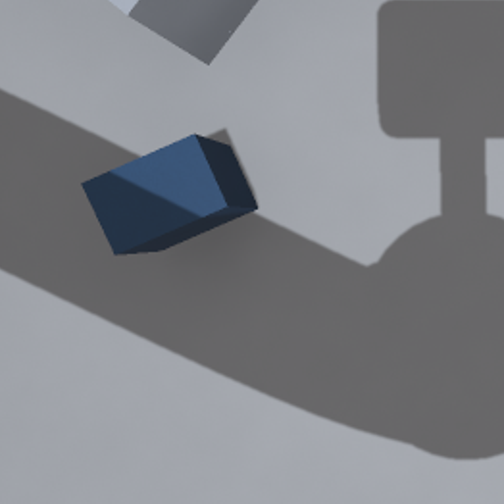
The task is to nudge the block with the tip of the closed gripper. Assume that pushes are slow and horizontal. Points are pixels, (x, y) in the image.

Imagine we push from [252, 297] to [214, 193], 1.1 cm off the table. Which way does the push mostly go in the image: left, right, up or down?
up

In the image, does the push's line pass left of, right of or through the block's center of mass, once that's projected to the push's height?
Right of it

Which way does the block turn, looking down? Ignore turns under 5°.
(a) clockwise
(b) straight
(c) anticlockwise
c
